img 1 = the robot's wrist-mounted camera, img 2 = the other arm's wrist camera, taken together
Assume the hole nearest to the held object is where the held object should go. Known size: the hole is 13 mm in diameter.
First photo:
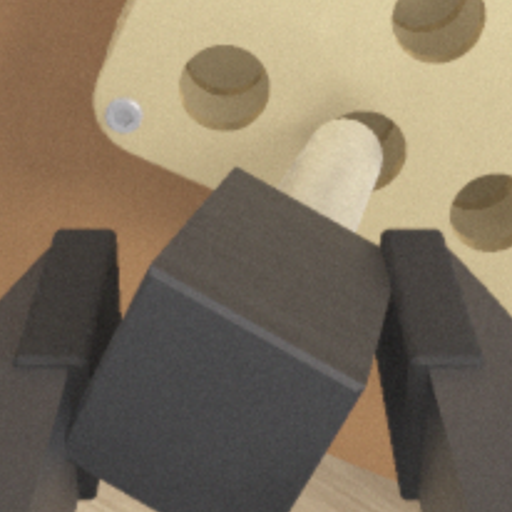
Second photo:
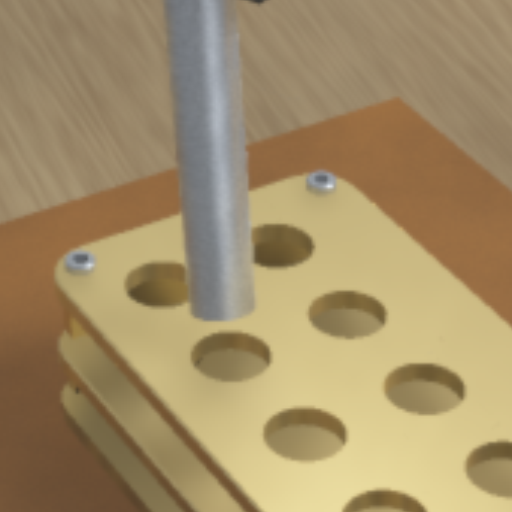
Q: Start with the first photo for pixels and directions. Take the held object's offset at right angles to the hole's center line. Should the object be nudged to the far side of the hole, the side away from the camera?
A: Yes
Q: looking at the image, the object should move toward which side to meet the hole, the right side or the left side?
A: the right side
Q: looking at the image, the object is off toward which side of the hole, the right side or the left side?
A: the left side
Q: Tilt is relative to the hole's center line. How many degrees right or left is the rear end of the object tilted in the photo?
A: 9° left.
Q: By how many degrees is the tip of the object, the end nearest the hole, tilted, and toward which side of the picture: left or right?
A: 9° to the right
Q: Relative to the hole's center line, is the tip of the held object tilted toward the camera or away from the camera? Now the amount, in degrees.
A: Away, 11°
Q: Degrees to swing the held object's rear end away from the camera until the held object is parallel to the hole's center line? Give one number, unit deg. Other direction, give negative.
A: +11
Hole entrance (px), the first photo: (362, 152)
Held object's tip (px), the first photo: (344, 156)
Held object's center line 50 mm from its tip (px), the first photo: (281, 275)
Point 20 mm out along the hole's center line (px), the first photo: (375, 212)
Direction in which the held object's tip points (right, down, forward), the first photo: [0.20, -0.27, 0.94]
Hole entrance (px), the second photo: (231, 356)
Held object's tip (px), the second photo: (222, 308)
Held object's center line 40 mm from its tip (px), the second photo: (203, 50)
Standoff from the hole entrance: 6.6 mm
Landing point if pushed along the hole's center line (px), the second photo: (222, 342)
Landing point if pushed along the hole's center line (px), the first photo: (340, 138)
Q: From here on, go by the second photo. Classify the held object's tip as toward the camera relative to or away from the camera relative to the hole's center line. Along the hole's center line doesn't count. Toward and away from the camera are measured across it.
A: Away
